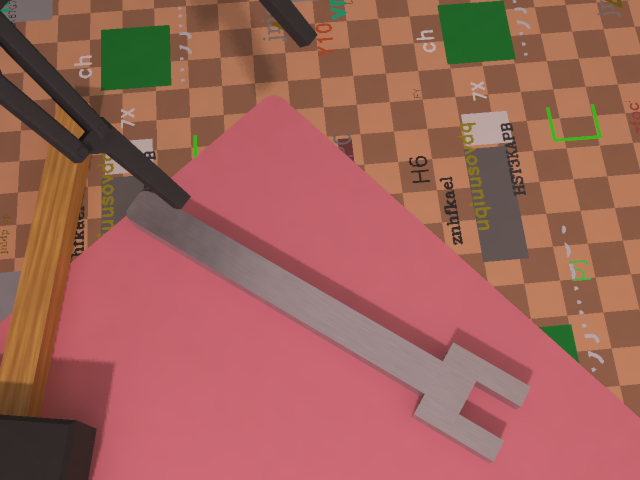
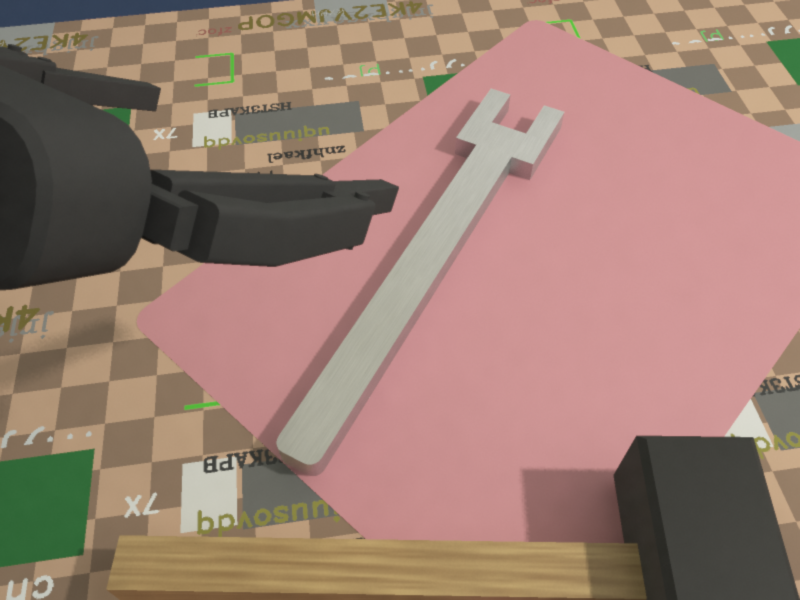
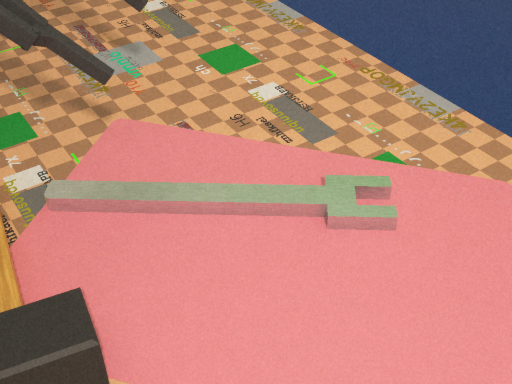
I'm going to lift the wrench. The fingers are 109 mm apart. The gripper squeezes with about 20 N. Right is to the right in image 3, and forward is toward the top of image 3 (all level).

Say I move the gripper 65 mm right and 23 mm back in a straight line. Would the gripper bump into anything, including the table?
No
